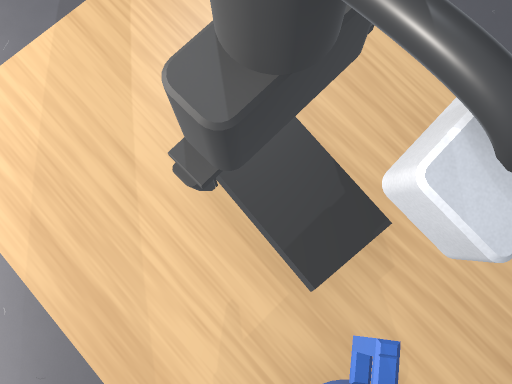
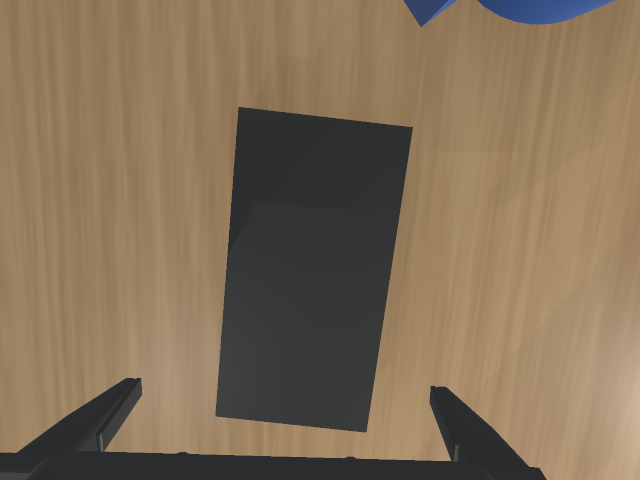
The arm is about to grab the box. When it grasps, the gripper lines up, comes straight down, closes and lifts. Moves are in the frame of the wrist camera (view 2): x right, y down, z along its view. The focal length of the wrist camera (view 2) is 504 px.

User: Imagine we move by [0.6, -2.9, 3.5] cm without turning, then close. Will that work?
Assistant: No.

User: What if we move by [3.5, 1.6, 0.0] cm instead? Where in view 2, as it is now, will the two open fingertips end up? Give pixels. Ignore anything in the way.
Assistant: [253, 435] and [541, 443]

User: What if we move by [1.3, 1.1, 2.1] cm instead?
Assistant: [199, 401] and [454, 408]
